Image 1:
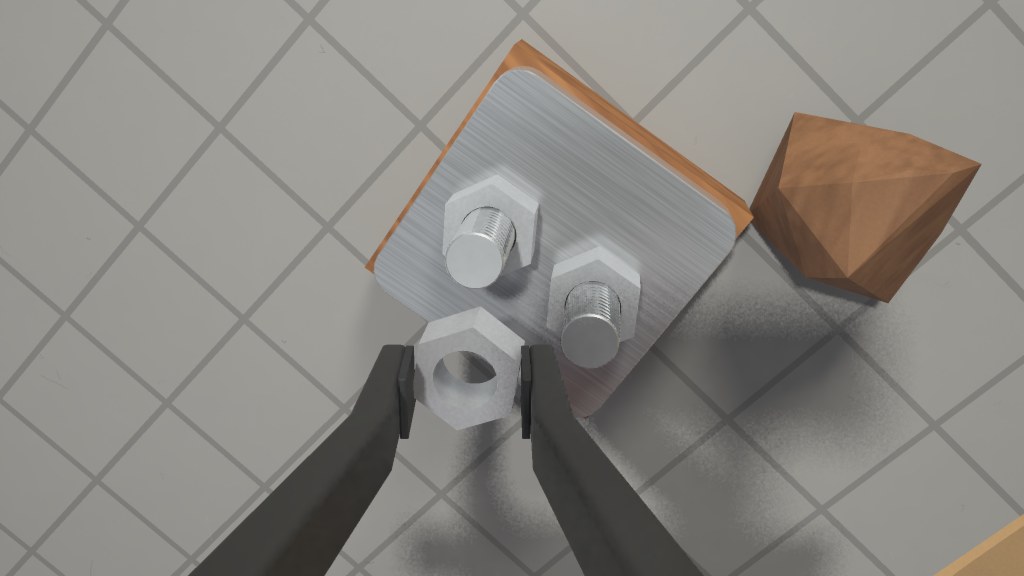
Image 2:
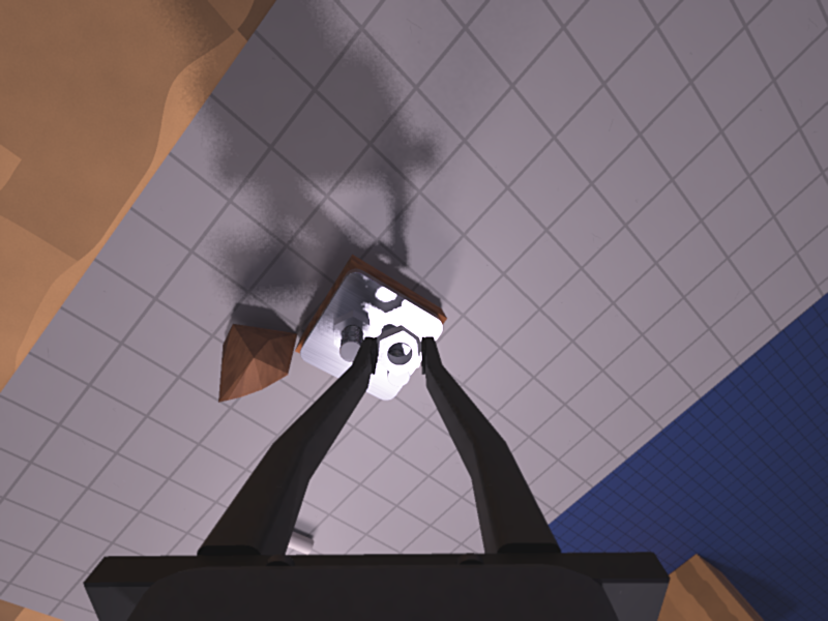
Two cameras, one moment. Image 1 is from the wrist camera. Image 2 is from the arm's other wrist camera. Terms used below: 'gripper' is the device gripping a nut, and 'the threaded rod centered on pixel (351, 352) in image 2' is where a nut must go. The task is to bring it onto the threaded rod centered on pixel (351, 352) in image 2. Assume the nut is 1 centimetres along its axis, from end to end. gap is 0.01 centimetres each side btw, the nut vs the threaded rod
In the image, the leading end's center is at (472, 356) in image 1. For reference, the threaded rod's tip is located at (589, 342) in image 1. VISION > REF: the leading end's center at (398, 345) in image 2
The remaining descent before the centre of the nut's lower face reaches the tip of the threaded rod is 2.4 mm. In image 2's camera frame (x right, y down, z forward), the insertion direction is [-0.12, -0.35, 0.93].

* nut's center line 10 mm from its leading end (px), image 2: (399, 353)
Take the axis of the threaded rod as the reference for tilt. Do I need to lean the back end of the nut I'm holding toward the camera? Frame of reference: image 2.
No.
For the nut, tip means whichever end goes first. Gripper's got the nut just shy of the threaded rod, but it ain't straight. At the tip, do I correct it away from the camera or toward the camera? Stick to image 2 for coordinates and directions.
Toward
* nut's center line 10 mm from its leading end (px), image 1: (465, 379)
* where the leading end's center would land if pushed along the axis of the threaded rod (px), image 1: (474, 351)
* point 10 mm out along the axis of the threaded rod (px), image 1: (588, 362)
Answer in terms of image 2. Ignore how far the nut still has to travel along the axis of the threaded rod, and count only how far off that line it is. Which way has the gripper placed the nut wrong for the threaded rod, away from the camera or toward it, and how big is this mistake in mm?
Toward the camera, 3.1 mm.
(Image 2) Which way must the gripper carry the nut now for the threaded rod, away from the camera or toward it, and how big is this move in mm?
Away from the camera, 3.1 mm.
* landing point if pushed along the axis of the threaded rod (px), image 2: (397, 343)
